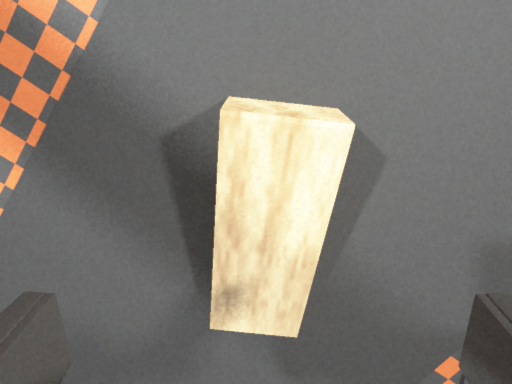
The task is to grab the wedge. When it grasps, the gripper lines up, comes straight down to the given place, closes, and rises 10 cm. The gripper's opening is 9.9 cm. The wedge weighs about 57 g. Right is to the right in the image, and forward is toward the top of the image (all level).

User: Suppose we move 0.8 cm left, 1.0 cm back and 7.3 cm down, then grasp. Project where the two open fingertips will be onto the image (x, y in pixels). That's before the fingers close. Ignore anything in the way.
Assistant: (132, 230) and (359, 230)

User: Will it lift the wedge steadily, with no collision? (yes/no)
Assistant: yes

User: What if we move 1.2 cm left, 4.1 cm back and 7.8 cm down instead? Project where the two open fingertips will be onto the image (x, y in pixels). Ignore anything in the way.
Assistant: (134, 283) and (340, 284)

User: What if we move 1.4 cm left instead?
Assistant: (9, 328) and (407, 329)

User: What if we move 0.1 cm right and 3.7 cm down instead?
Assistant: (119, 253) and (413, 253)
